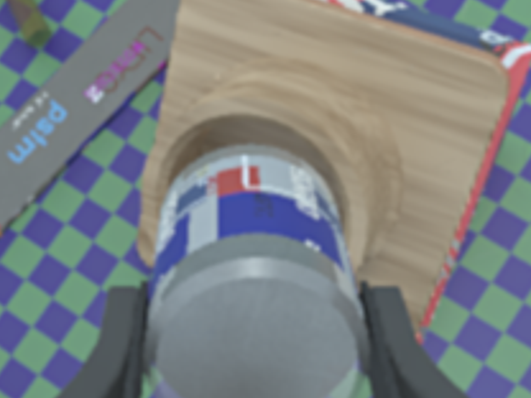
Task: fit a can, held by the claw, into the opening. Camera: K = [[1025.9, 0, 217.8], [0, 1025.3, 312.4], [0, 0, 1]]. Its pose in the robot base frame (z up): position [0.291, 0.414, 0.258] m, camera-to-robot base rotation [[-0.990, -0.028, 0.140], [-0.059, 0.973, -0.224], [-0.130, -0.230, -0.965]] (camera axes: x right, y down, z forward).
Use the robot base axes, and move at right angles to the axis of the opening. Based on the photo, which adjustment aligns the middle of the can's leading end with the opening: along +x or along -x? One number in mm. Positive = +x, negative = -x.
7.6

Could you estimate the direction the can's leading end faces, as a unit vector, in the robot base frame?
[0.14, -0.67, -0.73]

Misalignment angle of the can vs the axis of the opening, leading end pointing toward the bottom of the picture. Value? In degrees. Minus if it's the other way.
0

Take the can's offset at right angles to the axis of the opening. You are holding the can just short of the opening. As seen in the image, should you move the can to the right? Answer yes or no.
No

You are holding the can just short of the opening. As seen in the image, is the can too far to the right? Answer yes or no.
Yes

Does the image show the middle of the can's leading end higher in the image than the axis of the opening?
Yes

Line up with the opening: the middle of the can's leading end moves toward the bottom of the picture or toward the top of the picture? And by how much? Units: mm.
Down, 7.8 mm

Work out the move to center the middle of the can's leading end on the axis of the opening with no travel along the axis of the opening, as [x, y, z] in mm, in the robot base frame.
[7.6, 4.4, -6.3]

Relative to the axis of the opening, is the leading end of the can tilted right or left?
Left
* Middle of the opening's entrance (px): (249, 215)
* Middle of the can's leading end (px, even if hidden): (248, 225)
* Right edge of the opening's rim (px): (341, 229)
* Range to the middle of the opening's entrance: 22.0 cm
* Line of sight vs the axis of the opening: 30 degrees
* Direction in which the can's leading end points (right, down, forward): [0.00, -0.49, 0.87]
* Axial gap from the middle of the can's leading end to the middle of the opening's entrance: 21.8 mm
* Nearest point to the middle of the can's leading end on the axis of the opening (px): (212, 256)
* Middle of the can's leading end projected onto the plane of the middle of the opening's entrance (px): (284, 185)
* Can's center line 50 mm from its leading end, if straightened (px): (134, 351)
